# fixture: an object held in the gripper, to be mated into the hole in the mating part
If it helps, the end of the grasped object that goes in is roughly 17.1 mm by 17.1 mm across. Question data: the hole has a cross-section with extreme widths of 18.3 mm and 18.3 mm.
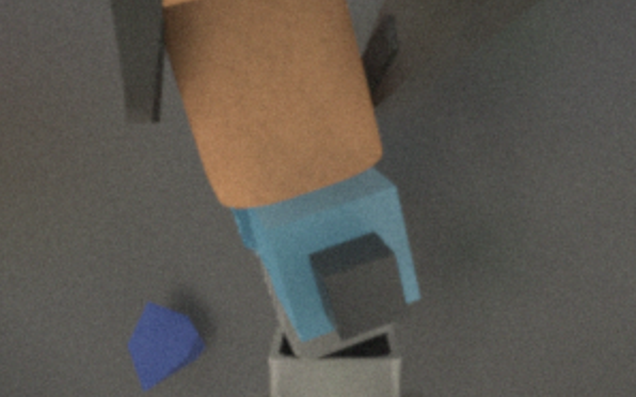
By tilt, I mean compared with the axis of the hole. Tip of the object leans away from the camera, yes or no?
Yes

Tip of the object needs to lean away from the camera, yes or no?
No

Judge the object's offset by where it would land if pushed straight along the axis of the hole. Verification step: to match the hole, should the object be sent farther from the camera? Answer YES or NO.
YES

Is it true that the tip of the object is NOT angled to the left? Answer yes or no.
yes

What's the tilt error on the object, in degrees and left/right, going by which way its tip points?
13.6° right

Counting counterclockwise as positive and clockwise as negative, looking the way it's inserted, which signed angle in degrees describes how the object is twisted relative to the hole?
14.9°
